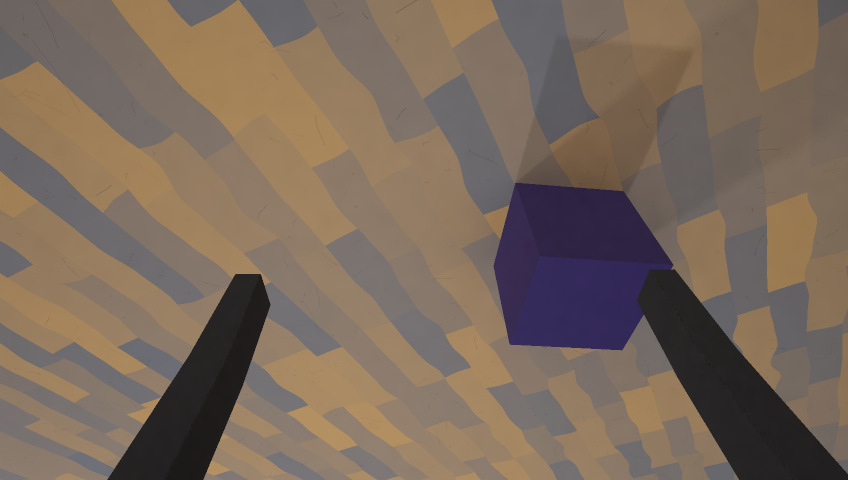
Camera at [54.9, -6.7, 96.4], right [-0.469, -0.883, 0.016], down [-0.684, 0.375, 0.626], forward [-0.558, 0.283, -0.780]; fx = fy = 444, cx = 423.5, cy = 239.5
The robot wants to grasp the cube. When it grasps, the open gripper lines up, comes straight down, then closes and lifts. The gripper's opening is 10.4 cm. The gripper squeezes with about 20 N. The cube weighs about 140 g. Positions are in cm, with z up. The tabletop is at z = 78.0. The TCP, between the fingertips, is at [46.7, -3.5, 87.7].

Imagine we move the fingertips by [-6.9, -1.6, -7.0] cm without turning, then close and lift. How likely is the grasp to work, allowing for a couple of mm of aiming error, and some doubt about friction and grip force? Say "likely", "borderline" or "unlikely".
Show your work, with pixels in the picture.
Open fingertips: [428, 263] and [647, 261]
Their height above the table: 2.7 cm
Way in: clear.
The fingers overlap it by 2.7 cm from their tips.
Width at the pads: 5.4 cm
Once gripped, the pads press on it head-on.
Weight: about 140 g
Center of mass: [568, 265], 0.2 cm horizontally from the middle of where it's gripped
The pads can hold that.
Answer: likely
